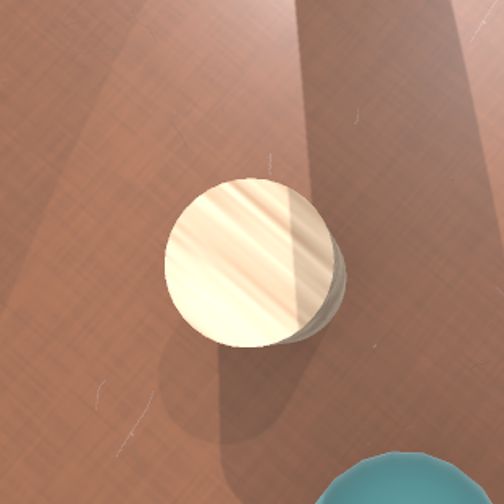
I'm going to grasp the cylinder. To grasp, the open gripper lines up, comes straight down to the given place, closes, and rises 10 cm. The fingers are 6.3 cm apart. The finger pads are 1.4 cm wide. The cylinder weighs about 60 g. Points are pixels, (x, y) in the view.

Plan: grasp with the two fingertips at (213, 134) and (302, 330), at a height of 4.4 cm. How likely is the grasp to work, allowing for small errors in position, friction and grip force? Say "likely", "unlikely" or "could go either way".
could go either way
